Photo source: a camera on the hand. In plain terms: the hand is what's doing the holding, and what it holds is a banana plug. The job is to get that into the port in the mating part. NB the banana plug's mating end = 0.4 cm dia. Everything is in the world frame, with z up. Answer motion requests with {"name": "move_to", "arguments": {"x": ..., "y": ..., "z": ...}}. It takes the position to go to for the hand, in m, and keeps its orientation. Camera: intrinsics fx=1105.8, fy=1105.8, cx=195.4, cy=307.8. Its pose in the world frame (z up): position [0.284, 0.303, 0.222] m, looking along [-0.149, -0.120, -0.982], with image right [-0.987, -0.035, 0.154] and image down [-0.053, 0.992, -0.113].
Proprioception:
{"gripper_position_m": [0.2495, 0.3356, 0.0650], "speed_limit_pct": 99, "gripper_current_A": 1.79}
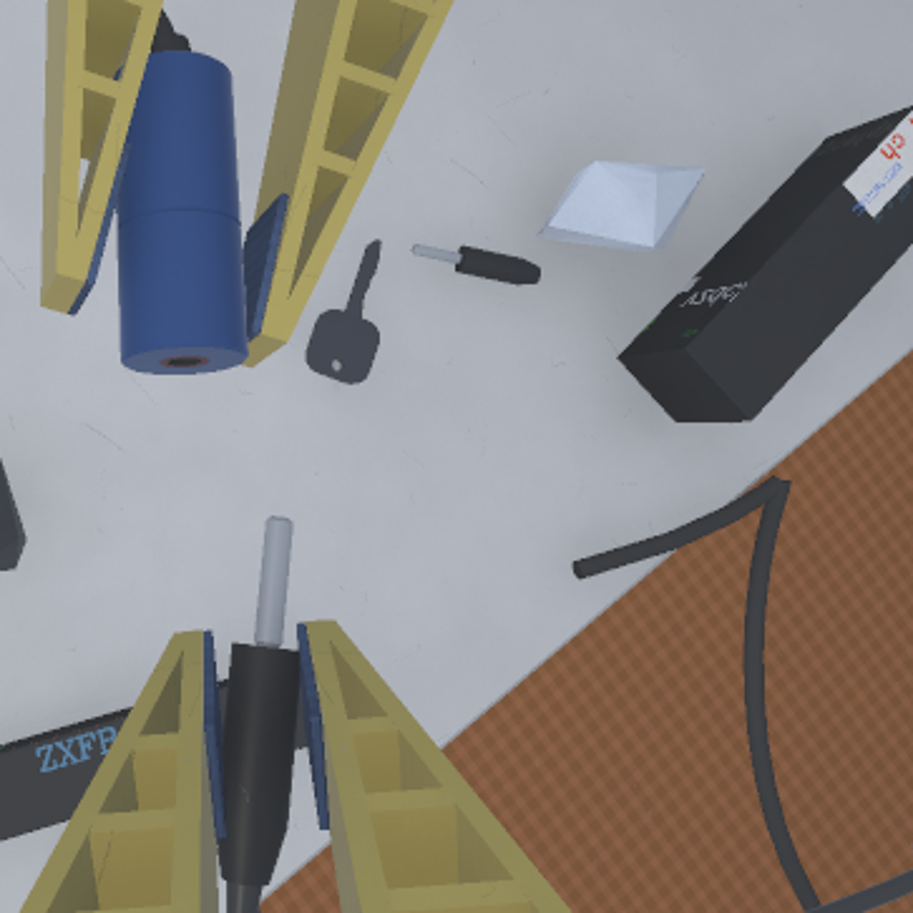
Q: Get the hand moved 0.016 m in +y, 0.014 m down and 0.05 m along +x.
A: {"name": "move_to", "arguments": {"x": 0.2995, "y": 0.3516, "z": 0.0510}}
